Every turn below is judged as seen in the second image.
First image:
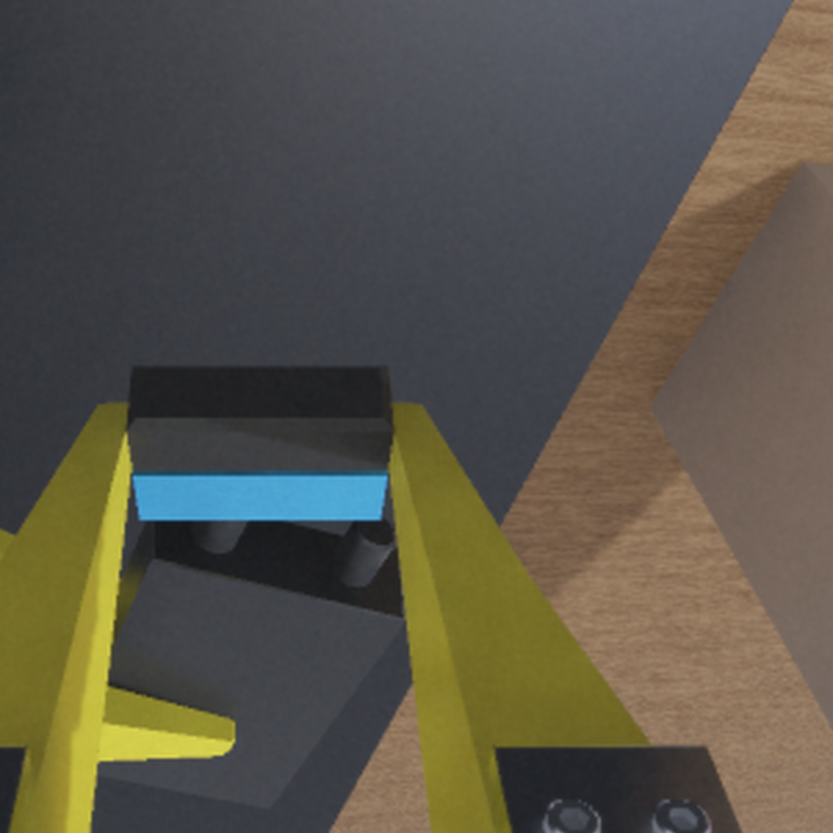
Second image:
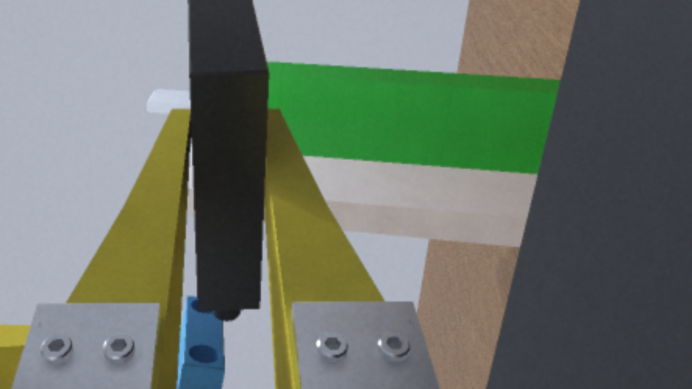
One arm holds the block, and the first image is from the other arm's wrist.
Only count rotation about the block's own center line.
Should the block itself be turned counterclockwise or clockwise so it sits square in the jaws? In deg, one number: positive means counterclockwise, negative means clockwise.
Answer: -3
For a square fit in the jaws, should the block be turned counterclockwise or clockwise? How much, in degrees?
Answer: Clockwise, 3 degrees
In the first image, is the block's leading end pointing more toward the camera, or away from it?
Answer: Toward
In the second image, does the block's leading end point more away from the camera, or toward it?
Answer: Away
